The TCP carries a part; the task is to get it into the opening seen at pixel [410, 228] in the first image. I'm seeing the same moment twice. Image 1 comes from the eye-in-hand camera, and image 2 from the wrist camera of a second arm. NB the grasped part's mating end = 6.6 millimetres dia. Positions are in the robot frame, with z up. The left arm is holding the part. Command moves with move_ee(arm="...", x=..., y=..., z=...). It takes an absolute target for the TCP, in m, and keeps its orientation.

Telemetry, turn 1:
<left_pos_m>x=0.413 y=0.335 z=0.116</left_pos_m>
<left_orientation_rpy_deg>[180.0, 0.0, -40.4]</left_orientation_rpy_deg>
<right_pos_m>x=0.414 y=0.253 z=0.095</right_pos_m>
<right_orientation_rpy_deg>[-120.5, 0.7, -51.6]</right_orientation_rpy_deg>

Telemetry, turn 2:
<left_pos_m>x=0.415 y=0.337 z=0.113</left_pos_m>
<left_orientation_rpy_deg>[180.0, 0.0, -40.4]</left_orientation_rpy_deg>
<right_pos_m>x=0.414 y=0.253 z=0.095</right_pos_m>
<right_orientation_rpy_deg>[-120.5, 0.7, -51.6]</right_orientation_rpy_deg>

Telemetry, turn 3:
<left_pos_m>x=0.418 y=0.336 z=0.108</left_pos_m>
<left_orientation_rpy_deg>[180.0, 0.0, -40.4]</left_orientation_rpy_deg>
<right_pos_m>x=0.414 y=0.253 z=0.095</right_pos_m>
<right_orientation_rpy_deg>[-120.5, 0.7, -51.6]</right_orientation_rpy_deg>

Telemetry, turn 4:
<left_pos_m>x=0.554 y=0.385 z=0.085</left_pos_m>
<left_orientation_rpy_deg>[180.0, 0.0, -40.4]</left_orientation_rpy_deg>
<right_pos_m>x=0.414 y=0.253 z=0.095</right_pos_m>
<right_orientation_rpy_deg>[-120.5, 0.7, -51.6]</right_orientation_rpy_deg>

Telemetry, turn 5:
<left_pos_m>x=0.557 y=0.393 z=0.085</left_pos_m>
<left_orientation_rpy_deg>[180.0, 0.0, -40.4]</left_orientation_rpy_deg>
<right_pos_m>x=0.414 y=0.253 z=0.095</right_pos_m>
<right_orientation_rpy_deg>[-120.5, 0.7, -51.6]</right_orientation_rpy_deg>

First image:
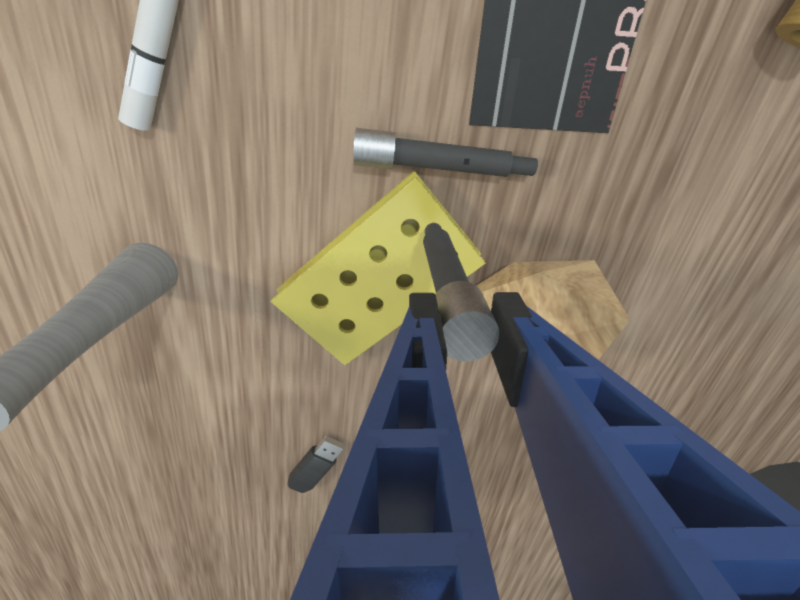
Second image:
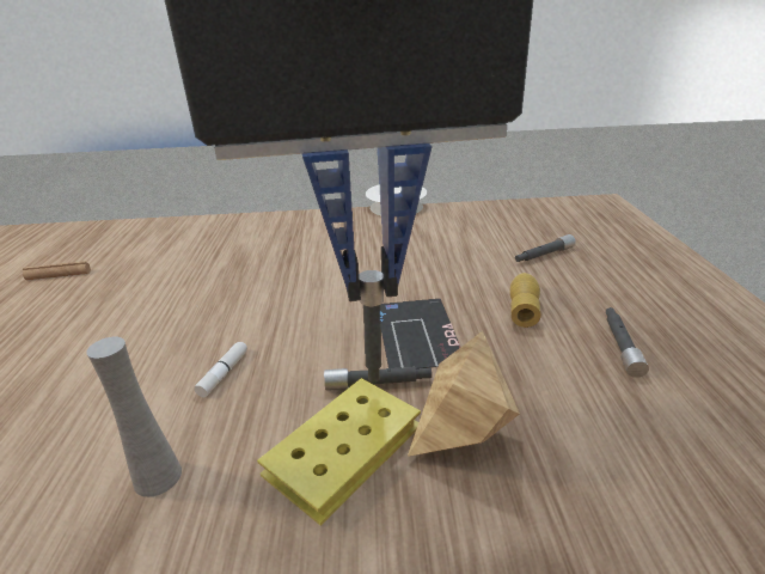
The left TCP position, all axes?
x=0.557 y=0.393 z=0.085
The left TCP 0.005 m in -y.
move_ee(arm="left", x=0.557, y=0.388, z=0.085)
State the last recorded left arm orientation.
[180.0, 0.0, -40.4]
